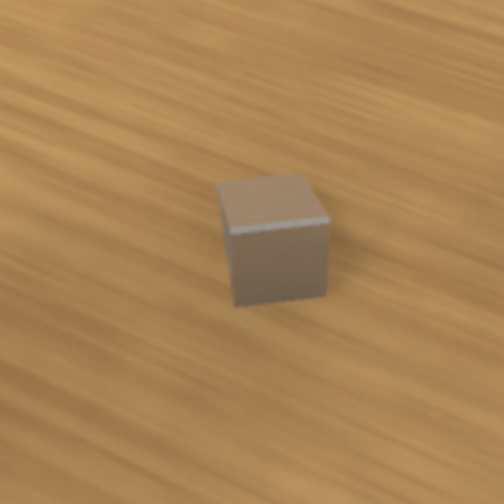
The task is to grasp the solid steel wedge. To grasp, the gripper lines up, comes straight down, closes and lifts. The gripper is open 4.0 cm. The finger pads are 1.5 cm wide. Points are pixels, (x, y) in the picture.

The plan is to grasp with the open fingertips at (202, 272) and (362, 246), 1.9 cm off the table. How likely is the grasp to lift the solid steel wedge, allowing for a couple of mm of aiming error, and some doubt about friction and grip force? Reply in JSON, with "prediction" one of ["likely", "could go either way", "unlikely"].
{"prediction": "likely"}
